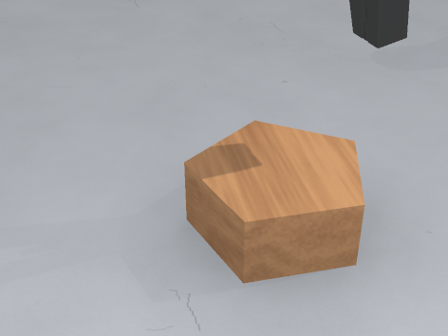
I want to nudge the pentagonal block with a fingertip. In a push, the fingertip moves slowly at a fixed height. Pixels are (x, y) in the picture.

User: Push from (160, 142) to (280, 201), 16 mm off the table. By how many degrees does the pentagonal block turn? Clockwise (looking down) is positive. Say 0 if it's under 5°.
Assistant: -20
